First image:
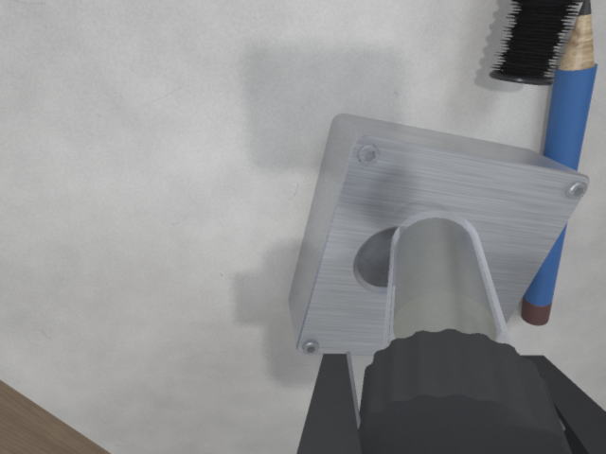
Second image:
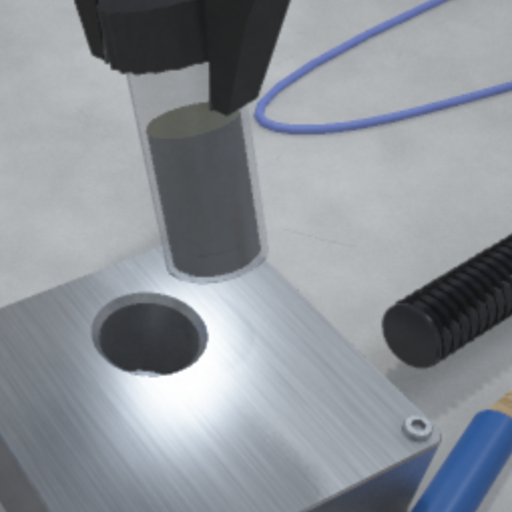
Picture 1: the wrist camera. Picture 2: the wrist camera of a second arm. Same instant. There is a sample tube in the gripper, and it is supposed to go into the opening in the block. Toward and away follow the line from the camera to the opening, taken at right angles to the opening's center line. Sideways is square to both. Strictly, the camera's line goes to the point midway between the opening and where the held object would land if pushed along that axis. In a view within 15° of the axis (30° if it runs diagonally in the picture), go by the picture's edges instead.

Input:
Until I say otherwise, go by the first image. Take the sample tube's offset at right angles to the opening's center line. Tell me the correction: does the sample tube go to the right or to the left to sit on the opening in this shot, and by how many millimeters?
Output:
To the left, 13.7 millimeters
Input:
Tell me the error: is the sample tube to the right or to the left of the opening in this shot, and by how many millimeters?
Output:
To the right, 13.7 millimeters
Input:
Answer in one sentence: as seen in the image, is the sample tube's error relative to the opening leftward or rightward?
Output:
Its error is rightward.
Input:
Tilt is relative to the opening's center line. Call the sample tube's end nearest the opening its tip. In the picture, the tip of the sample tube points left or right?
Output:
right
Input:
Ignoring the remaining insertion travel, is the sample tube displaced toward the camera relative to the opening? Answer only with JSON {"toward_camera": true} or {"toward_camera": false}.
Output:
{"toward_camera": true}
